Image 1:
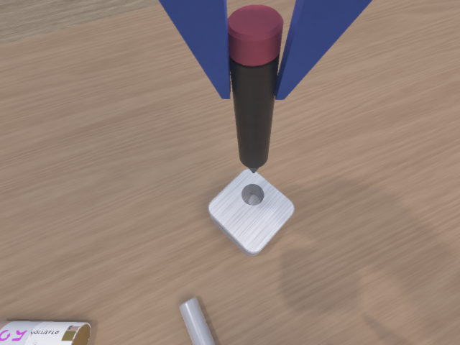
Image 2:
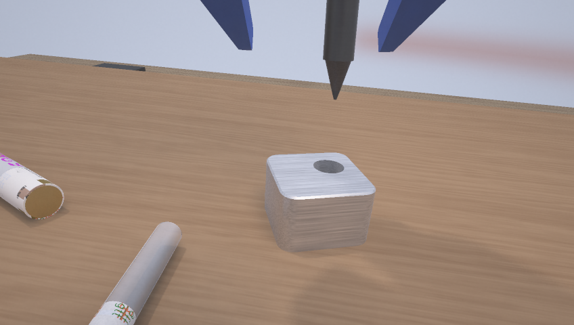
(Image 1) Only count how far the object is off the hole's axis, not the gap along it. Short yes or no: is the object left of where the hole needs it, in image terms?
Yes
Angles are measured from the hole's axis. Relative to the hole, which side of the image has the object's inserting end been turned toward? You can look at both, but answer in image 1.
Right
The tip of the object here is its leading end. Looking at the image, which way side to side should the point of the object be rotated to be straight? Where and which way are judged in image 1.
Left
